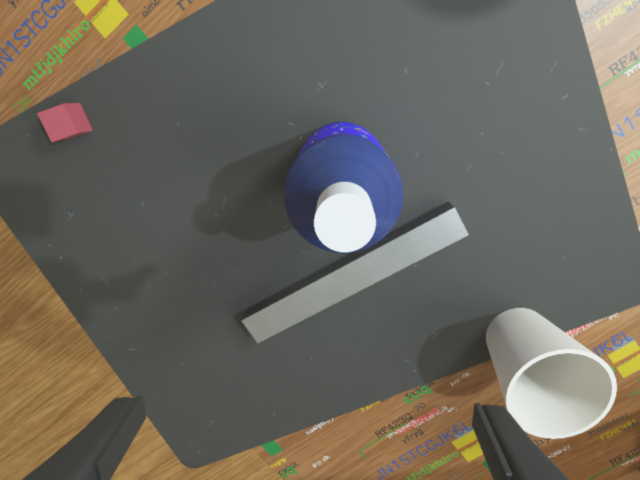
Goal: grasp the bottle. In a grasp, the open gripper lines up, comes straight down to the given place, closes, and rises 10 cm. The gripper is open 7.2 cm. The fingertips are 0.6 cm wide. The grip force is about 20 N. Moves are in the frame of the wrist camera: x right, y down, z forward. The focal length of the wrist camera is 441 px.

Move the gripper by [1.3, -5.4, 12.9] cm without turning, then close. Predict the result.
It's held firmly, and lifts cleanly.
